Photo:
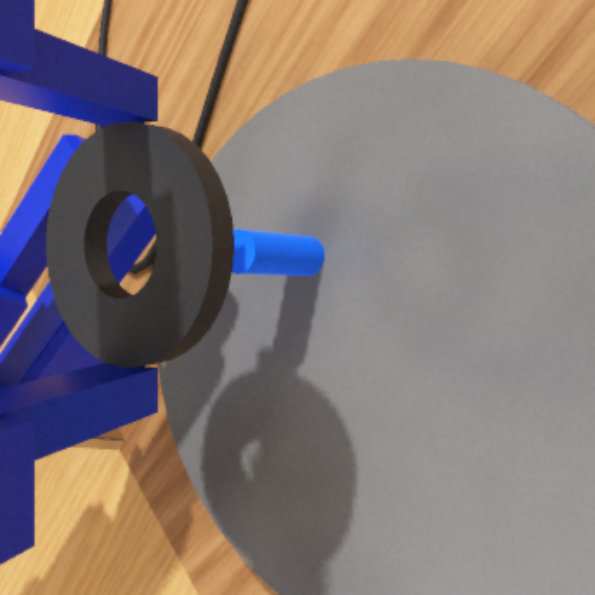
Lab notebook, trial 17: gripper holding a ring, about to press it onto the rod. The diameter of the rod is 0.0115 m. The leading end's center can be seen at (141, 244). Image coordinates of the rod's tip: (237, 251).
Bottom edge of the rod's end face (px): (236, 273)
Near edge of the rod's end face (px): (255, 252)
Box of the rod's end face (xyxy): [221, 229, 255, 273]
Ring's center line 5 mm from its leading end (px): (124, 244)
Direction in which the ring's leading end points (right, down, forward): [0.71, 0.00, 0.70]
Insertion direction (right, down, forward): [0.75, 0.05, 0.66]
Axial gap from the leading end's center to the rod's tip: 34.2 mm
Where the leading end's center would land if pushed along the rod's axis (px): (242, 251)
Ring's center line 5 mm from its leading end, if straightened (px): (123, 243)
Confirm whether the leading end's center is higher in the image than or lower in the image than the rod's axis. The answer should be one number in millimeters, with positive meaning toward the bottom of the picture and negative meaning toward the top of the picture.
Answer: -0.1
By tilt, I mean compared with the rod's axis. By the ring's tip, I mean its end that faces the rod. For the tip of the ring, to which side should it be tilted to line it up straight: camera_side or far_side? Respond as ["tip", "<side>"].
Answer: ["tip", "camera_side"]
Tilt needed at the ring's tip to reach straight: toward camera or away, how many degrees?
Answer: Toward, 3.3°
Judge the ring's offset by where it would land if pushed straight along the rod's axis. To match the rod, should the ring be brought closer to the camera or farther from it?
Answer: Farther
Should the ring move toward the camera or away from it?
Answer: away
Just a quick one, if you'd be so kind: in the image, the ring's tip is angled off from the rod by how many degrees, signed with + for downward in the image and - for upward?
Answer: -2.8°
